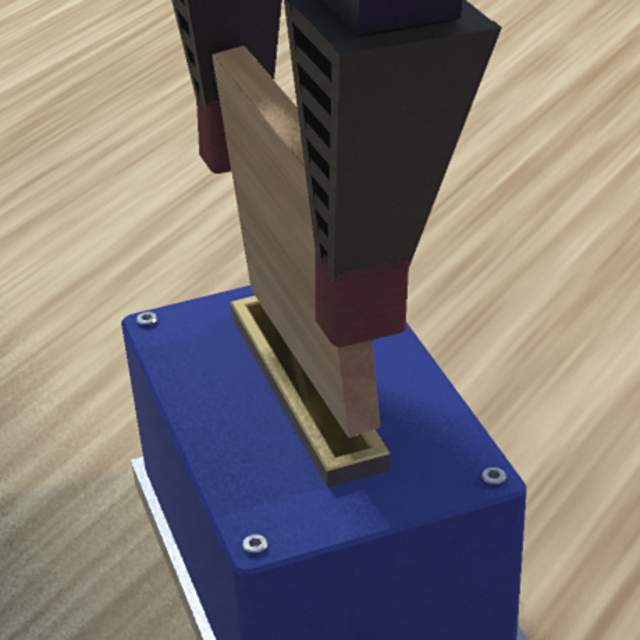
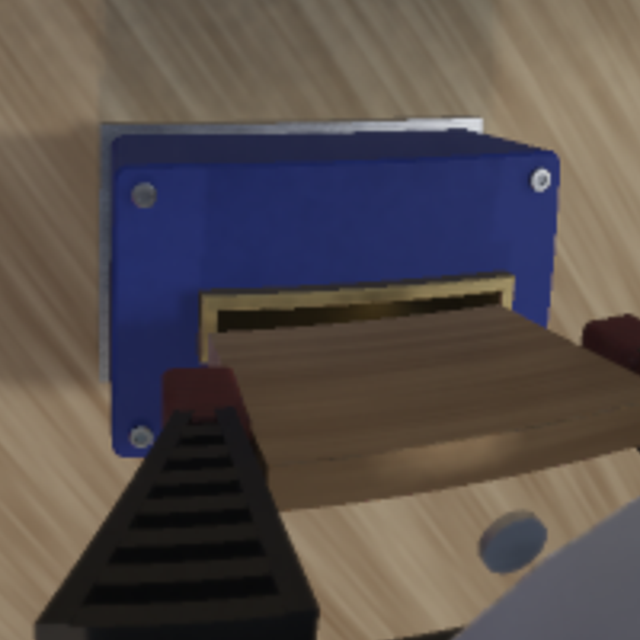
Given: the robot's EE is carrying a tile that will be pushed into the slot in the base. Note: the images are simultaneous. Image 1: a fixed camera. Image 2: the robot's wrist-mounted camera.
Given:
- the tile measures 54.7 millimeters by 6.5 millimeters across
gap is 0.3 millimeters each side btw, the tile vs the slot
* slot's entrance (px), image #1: x=304, y=370
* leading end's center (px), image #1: x=311, y=354
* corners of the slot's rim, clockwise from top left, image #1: x=246, y=304, x=277, y=297, x=370, y=446, x=335, y=456
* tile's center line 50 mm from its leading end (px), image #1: x=281, y=135
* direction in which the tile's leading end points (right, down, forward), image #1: [0.12, 0.75, 0.65]
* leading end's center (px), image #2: x=360, y=338
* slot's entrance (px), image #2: x=365, y=322
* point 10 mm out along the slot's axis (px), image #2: x=382, y=340
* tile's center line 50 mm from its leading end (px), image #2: x=473, y=443
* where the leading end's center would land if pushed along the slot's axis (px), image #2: x=351, y=328
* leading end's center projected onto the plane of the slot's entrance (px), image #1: x=312, y=376
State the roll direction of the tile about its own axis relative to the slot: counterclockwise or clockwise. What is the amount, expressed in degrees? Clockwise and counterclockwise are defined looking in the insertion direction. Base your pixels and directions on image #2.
counterclockwise, 2°
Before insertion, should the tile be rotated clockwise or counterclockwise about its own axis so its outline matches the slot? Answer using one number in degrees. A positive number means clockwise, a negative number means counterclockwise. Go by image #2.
+2
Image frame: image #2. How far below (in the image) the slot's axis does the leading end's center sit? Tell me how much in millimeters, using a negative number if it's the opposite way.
+0.9
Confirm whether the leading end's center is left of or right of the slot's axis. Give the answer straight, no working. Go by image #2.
left
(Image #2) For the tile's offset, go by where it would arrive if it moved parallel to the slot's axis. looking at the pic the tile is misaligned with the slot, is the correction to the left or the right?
to the right
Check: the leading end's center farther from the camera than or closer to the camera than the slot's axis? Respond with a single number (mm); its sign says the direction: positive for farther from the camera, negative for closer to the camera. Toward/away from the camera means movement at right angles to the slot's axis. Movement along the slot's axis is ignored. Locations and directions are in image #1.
-2.2
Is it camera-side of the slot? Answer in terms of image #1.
Yes.
